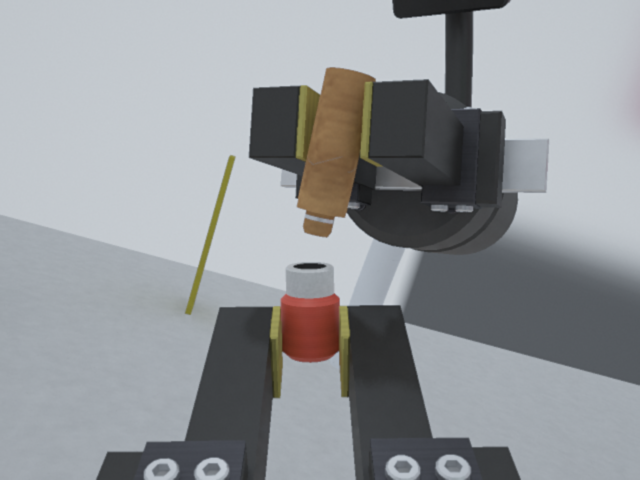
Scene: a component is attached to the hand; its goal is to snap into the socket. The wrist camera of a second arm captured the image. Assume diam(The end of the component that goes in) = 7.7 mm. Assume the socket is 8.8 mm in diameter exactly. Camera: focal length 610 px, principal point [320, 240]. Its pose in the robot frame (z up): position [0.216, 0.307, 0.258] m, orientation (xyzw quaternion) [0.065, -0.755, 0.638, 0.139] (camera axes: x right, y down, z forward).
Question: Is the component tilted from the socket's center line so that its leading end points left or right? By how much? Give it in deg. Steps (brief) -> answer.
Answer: Leading end at [315, 234]
30 mm back along its center line: [341, 119]
If it were straight, that would be at [314, 116]
The difference has a component of 26.8 px right
At about 3.98 px/mm, that's 26.8 / 3.98 = 6.7 mm
Its tail end leans asin(6.7 / 30) = 13° that way, so its leading end points left
Answer: 13 deg left
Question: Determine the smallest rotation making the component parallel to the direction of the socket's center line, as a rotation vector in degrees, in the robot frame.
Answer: [-2, 13, 1]
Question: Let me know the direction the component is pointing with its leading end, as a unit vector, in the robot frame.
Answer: [-0.08, 0.06, -1.00]
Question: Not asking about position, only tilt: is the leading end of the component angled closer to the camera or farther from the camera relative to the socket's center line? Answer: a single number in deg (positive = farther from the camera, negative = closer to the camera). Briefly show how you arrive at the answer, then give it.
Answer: If it were straight, the component would be seen about 81° from end-on
It's seen about 85° from end-on
Its tail end leans 85 - 81 = 4° farther from the camera, so its leading end points closer to the camera
Answer: -4
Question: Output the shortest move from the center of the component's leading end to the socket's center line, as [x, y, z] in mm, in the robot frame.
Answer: [1.6, -0.2, -0.5]
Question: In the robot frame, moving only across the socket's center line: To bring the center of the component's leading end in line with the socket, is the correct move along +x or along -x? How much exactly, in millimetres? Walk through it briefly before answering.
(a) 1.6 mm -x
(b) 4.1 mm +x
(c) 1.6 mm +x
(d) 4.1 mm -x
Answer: Move right ≈ -1.7 mm, along [-0.95, 0.06, 0.30]
Move farther from the camera ≈ 0.0 mm, along [-0.07, -1.00, 0.00]
x: -1.7 × -0.95 + 0.0 × -0.07 = 1.6 mm
Answer: c
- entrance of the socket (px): [309, 266]
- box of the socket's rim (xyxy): [293, 262, 326, 269]
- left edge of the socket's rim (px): [292, 266]
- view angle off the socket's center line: 78 deg
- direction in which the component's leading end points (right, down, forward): [-0.21, 0.97, 0.10]
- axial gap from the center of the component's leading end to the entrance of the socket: 8.2 mm
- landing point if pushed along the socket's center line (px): [316, 266]
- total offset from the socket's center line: 1.7 mm
